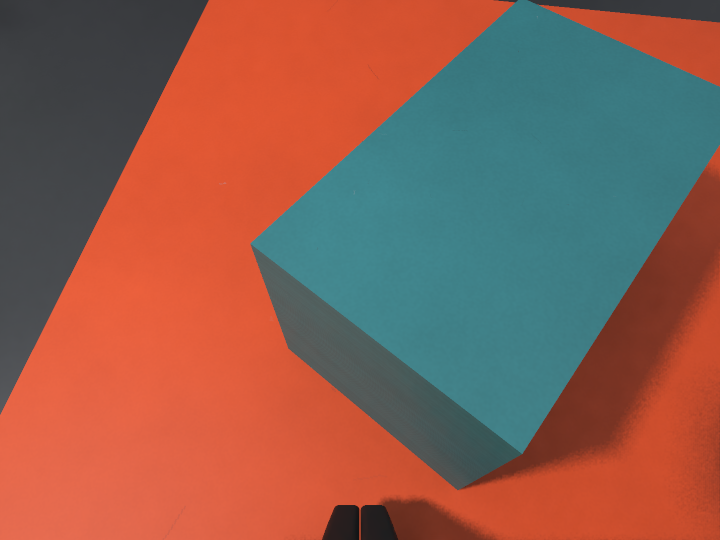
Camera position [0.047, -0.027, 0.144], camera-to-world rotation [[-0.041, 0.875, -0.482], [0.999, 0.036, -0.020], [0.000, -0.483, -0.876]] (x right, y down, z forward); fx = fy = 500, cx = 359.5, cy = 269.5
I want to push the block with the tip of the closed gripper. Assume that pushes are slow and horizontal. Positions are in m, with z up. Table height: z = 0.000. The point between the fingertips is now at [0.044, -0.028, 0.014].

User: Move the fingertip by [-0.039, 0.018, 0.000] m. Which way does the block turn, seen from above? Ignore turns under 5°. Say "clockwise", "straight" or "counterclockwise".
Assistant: straight

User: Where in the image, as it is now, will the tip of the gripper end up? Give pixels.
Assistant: [434, 371]

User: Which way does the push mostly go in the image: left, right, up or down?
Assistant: up

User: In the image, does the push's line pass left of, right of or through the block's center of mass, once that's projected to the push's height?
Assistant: Through it

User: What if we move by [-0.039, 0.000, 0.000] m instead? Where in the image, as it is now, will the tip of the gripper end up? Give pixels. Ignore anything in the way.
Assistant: [365, 369]
